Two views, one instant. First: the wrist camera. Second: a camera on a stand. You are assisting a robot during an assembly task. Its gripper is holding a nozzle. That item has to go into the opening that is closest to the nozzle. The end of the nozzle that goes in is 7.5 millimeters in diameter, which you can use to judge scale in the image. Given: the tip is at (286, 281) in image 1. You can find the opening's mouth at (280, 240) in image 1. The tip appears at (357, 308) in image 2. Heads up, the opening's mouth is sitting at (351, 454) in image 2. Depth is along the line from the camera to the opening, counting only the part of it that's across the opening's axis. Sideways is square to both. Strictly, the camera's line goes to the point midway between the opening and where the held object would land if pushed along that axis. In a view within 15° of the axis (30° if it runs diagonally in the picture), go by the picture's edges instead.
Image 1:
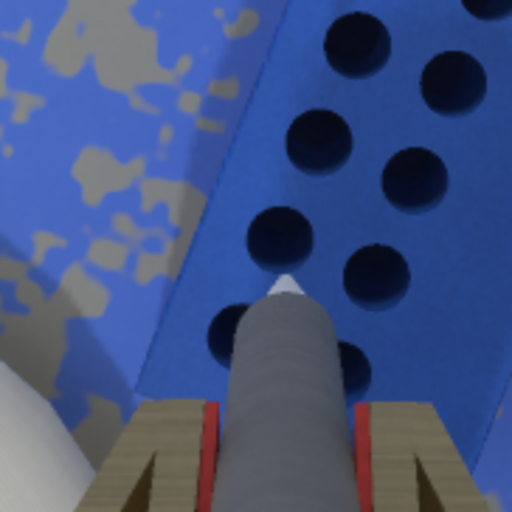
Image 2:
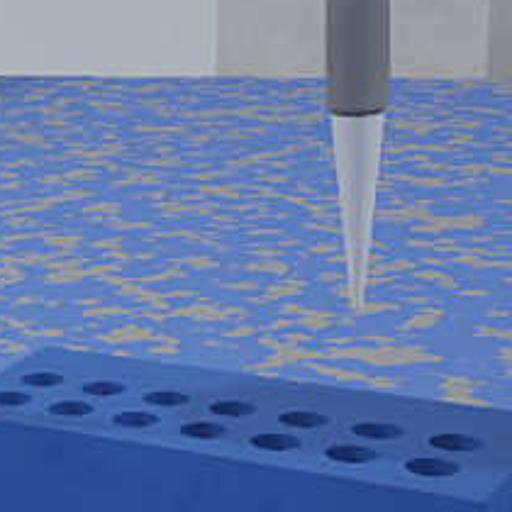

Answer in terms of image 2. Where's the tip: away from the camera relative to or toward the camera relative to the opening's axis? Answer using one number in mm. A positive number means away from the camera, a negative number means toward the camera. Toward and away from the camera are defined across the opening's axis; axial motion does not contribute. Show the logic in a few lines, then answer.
Tip at (357, 308), opening at (351, 454)
Gap along the axis ≈ 23.4 mm
Pushed straight in, it lands at (352, 452)
Its miss has a component of 2.0 px away from the camera
Scale that way ≈ 2.23 px/mm
Offset = 2.0 / 2.23 = 0.9 mm
=> 0.9

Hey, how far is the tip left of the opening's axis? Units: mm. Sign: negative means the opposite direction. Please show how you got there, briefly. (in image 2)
Tip at (357, 308), opening at (351, 454)
Gap along the axis ≈ 23.4 mm
Pushed straight in, it lands at (352, 452)
Its miss has a component of 1.0 px right
Scale that way ≈ 6.83 px/mm
Offset = 1.0 / 6.83 = 0.1 mm
=> -0.1

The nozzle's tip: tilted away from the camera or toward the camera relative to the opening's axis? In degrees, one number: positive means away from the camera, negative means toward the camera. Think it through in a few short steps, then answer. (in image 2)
Tip at (357, 308)
30 mm back along its center line: (357, 113)
If it were straight, that would be at (362, 113)
The difference has a component of 0.2 px away from the camera
At about 1.13 px/mm, that's 0.2 / 1.13 = 0.2 mm
Its tail end leans asin(0.2 / 30) = 0° that way
=> 0

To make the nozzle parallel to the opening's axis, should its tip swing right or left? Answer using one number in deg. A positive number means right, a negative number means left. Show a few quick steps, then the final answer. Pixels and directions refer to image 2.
Tip at (357, 308)
30 mm back along its center line: (357, 113)
If it were straight, that would be at (362, 113)
The difference has a component of 5.2 px left
At about 7.21 px/mm, that's 5.2 / 7.21 = 0.7 mm
Its tail end leans asin(0.7 / 30) = 1° that way, so its tip points right
=> -1

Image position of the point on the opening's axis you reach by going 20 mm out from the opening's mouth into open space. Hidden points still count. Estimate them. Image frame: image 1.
(278, 273)

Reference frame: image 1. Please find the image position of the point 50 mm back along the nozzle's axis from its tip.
(285, 395)

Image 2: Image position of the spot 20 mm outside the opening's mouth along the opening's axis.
(355, 331)

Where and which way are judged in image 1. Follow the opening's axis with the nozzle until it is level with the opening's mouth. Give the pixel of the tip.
(287, 241)
